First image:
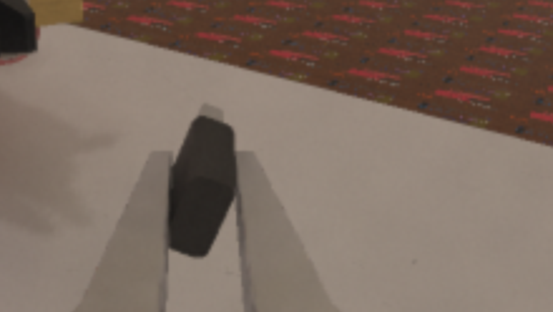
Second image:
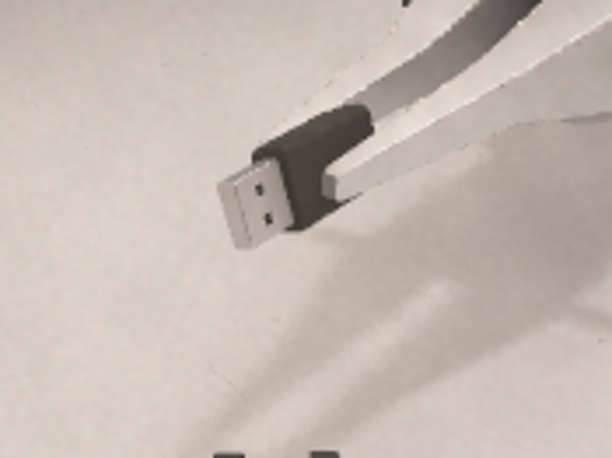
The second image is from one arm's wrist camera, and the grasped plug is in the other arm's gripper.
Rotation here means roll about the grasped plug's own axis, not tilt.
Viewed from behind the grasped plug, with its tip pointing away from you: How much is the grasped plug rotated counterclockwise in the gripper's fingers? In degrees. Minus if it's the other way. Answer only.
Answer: -22
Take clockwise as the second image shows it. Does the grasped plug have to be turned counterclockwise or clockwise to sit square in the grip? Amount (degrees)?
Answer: Clockwise, 22°
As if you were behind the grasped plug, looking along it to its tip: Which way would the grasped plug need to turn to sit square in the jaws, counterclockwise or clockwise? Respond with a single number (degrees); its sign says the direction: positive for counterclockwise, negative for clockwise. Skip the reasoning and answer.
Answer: +22
